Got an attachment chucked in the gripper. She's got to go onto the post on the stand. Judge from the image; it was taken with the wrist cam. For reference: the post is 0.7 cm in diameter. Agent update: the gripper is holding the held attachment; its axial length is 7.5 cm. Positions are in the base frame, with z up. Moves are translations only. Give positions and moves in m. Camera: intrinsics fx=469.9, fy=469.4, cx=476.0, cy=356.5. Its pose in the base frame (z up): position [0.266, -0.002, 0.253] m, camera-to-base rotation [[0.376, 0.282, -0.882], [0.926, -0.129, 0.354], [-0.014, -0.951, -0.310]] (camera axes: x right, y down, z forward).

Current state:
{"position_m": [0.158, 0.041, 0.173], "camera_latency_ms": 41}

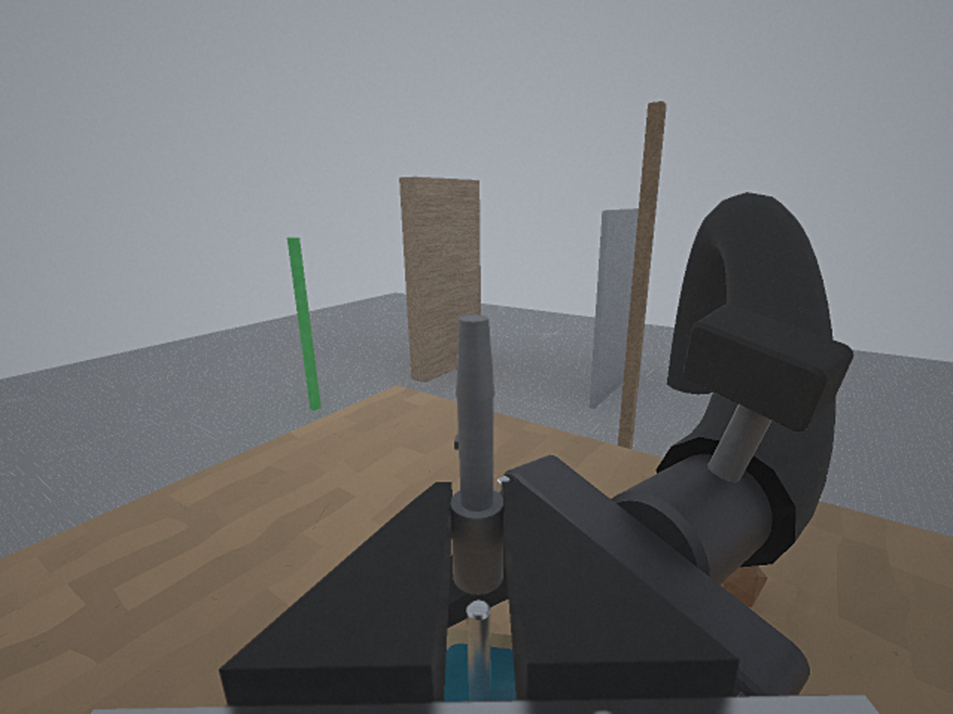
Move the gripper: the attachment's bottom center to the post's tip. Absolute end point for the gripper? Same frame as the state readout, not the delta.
[0.158, 0.041, 0.161]
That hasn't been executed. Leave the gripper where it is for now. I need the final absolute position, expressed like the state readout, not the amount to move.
[0.158, 0.041, 0.173]
